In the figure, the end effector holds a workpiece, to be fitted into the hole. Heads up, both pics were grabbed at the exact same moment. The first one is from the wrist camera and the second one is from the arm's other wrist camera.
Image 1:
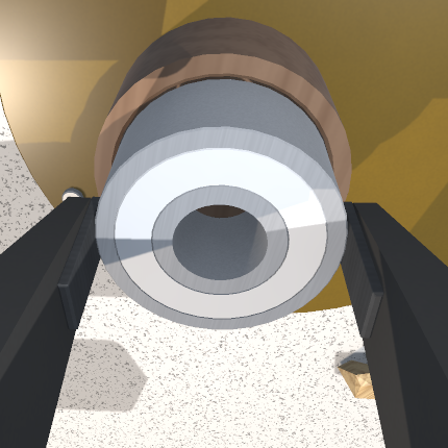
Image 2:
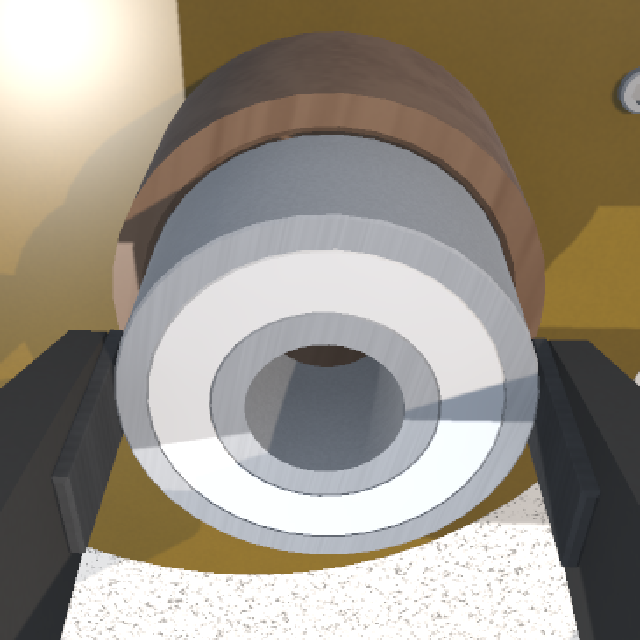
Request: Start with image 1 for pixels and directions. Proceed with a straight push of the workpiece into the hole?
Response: Yes. It's lined up and straight, so guide it straight in.
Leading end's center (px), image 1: [221, 184]
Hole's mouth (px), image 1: [221, 184]
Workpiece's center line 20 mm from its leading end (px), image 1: [219, 240]
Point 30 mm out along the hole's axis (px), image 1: [219, 275]
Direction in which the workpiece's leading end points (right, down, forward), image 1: [0.04, -0.62, 0.78]
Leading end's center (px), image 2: [326, 311]
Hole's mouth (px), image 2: [326, 311]
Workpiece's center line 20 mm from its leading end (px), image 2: [324, 405]
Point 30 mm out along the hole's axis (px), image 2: [323, 465]
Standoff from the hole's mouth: 0.2 mm
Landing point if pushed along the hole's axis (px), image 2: [326, 310]
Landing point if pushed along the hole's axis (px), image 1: [221, 184]
